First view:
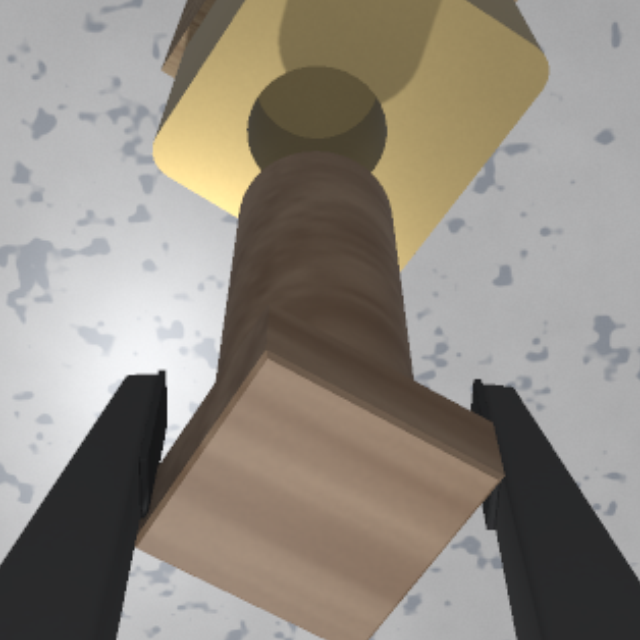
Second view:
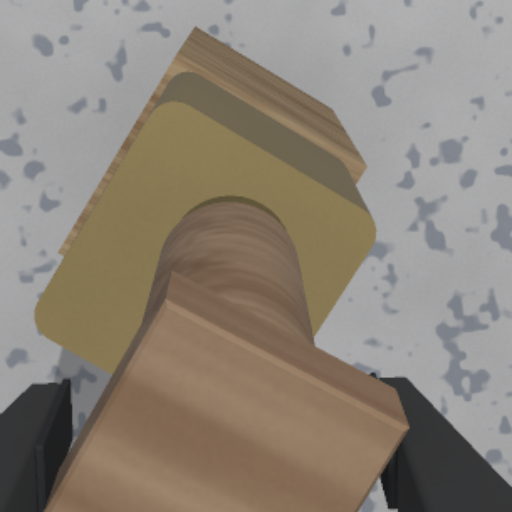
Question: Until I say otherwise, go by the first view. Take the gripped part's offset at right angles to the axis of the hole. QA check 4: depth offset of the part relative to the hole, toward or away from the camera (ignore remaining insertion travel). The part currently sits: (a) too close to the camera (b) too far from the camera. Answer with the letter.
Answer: b

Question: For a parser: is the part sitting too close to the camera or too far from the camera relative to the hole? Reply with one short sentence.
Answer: It is too far from the camera.

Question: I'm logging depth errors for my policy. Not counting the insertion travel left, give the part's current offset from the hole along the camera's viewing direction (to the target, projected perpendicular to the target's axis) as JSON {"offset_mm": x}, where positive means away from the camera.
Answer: {"offset_mm": 4.8}
